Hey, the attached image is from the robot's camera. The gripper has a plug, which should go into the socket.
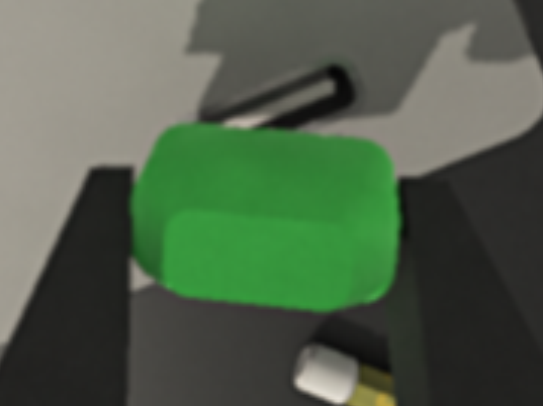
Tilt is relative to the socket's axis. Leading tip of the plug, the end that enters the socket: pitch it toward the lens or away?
Toward the lens

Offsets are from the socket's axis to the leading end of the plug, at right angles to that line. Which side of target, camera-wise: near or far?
Far.

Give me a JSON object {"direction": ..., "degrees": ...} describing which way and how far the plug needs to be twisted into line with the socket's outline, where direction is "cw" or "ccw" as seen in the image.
{"direction": "ccw", "degrees": 27}

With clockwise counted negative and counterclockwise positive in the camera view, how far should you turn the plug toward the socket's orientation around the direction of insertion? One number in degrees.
+27°

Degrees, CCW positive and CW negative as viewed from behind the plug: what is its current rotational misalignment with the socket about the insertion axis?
-27°

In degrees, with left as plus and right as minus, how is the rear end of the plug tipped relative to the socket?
+6°
